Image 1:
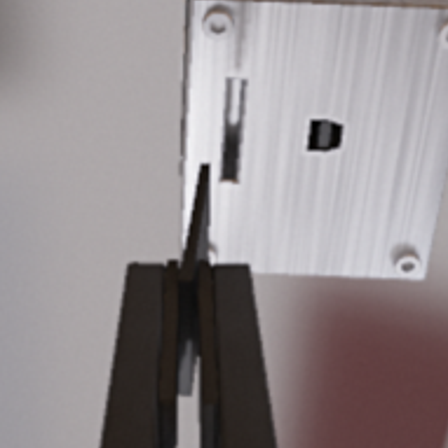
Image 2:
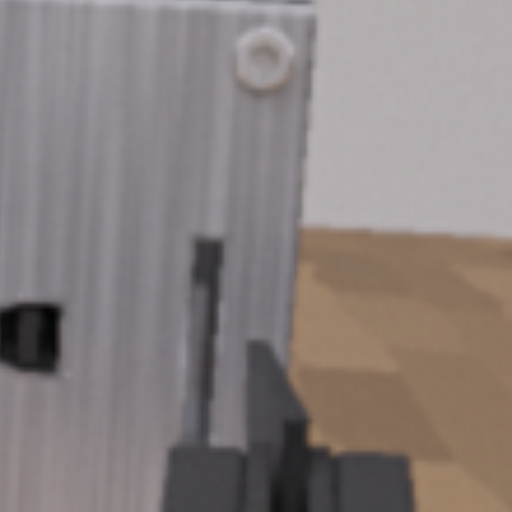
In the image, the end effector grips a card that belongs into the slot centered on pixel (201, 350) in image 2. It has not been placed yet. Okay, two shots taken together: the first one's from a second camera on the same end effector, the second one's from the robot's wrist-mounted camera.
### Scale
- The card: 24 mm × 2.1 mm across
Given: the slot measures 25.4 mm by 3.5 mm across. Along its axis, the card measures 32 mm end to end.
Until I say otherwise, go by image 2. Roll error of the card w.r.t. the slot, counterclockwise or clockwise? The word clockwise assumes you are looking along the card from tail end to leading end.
Counterclockwise
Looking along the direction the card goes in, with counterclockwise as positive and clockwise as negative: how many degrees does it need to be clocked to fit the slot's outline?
-2°
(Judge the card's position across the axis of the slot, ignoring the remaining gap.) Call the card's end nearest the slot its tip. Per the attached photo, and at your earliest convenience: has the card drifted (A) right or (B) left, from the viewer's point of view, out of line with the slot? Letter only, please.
A
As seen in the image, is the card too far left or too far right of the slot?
Too far right
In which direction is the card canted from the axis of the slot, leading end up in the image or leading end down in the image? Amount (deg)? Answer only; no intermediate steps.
0 degrees
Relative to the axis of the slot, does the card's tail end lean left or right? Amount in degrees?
Right, 6 degrees
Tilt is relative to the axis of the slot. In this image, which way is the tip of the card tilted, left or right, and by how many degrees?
Left, 6 degrees
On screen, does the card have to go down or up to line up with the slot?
Up
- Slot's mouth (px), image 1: (233, 132)
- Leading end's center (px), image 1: (204, 216)
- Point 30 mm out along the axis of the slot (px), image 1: (238, 213)
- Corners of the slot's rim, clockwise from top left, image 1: (228, 80), (245, 80), (237, 181), (221, 180)
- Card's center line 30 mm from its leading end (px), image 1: (186, 332)
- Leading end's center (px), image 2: (253, 464)
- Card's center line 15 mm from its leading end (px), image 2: (269, 508)
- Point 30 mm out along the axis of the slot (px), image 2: (190, 411)
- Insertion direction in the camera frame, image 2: [0.08, -0.16, 0.98]
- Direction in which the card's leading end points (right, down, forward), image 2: [-0.02, -0.16, 0.99]
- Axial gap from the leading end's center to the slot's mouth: 3.59 cm
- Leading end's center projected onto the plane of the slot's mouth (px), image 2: (256, 382)
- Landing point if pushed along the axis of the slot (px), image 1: (203, 118)
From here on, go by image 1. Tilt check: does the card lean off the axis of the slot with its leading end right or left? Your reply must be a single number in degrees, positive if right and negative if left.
6
